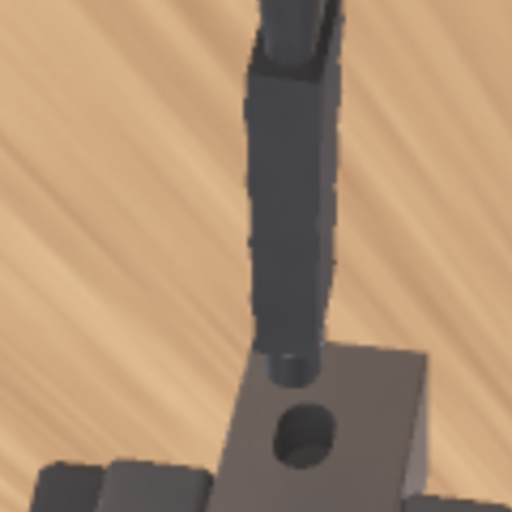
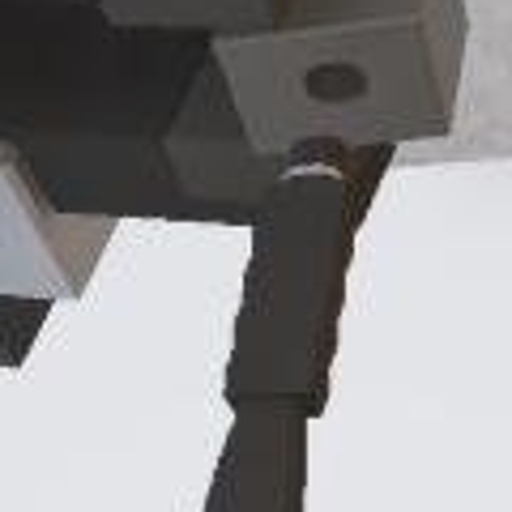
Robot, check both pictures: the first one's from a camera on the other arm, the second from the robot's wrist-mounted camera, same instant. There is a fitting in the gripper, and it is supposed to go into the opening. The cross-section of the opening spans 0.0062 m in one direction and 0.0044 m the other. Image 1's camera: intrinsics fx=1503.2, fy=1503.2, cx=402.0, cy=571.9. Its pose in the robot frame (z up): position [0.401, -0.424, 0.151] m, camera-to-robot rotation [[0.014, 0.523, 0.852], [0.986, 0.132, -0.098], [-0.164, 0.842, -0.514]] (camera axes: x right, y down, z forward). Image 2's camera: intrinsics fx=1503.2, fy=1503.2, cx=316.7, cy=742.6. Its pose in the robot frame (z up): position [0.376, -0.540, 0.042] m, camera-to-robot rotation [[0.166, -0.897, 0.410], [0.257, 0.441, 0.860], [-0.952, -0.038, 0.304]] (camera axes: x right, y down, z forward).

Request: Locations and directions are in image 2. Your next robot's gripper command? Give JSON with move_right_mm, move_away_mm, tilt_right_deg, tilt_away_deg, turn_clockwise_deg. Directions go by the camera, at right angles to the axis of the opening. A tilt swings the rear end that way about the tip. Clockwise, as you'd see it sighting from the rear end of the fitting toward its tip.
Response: {"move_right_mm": 0.1, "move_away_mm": 0.0, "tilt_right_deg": -1, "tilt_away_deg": -4, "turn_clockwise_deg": 2}
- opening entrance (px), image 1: x=304, y=435
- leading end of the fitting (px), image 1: x=294, y=357
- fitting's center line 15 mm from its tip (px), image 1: x=295, y=202
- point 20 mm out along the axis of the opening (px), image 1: x=282, y=243
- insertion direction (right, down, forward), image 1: [0.01, 0.53, 0.85]
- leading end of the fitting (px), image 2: x=320, y=151
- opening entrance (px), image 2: x=335, y=83
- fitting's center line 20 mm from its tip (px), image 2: x=286, y=331
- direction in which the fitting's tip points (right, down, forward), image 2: [0.15, -0.93, 0.34]
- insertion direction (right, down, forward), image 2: [0.16, -0.90, 0.41]
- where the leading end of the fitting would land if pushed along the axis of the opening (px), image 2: x=334, y=82
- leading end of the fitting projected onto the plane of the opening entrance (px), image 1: x=303, y=435
